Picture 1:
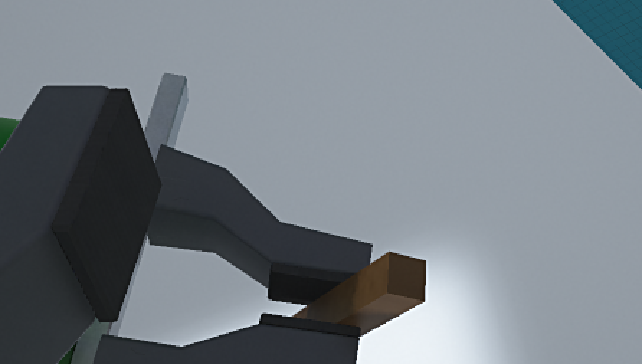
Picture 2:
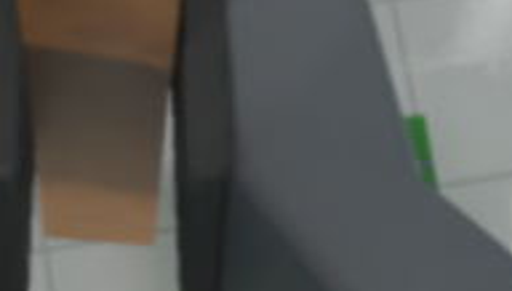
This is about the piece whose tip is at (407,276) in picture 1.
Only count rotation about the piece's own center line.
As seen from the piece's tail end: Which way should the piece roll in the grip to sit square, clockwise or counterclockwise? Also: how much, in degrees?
counterclockwise, 5°
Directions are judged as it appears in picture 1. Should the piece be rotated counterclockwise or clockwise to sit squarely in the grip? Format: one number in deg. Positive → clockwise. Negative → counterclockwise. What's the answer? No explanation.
5
